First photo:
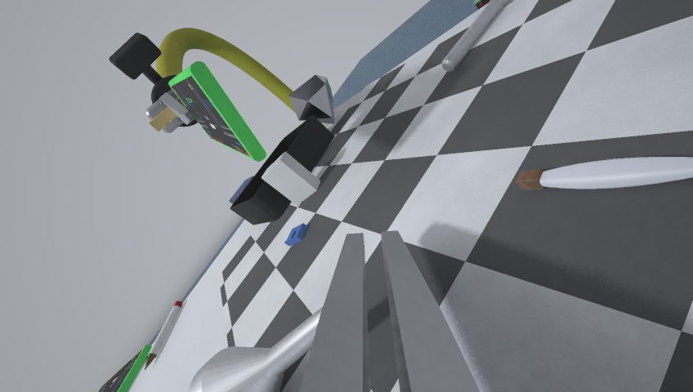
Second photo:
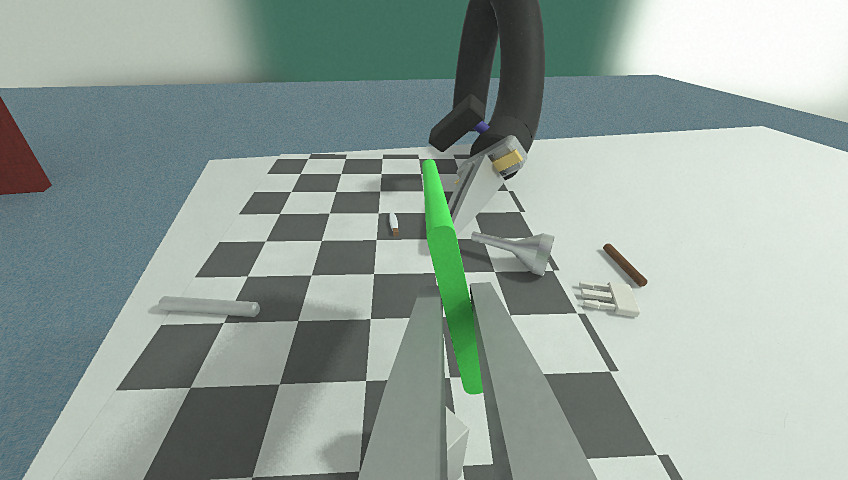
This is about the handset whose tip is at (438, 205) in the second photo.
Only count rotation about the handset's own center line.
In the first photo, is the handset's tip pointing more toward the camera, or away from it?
Toward
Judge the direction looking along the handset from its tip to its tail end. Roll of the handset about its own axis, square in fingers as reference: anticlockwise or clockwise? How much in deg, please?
8° clockwise
